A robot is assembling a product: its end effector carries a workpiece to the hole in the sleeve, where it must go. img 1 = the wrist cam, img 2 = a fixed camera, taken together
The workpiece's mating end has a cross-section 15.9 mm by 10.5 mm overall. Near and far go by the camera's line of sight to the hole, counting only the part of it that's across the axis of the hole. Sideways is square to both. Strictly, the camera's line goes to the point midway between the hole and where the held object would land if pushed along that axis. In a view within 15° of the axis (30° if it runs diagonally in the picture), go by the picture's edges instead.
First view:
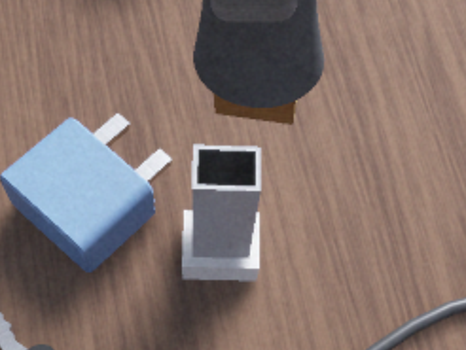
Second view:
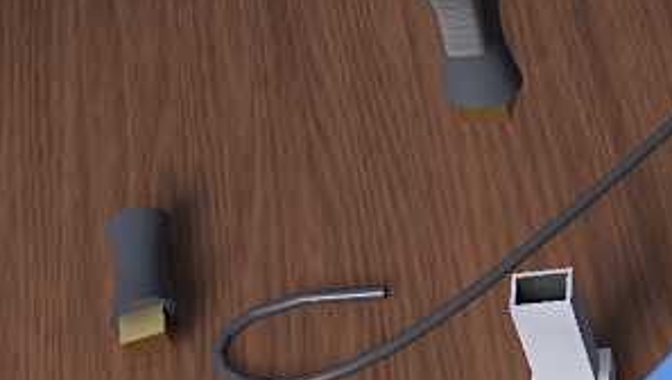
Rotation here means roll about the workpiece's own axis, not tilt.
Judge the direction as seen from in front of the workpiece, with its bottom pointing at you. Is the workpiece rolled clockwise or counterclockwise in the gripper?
counterclockwise
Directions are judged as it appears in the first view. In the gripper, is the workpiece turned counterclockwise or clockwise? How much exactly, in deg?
clockwise, 9°
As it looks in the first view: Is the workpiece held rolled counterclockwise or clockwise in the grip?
clockwise
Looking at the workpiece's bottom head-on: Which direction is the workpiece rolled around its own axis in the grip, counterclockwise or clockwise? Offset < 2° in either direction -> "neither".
counterclockwise
